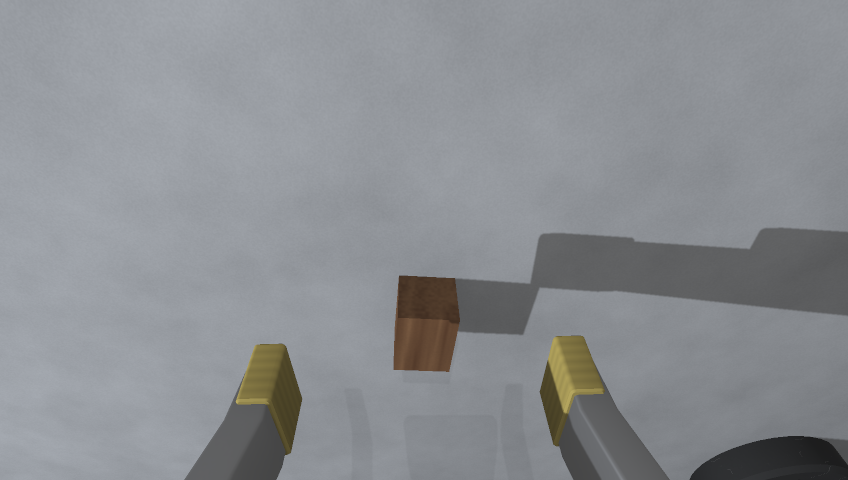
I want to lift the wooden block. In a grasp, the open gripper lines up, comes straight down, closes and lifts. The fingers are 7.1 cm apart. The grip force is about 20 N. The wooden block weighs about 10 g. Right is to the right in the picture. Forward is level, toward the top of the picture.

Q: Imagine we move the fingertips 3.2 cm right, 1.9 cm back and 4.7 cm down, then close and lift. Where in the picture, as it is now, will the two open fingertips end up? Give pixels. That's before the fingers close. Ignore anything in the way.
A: (409, 299) and (589, 294)

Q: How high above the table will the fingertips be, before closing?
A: 1.1 cm

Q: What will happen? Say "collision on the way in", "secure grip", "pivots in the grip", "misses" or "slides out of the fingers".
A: collision on the way in
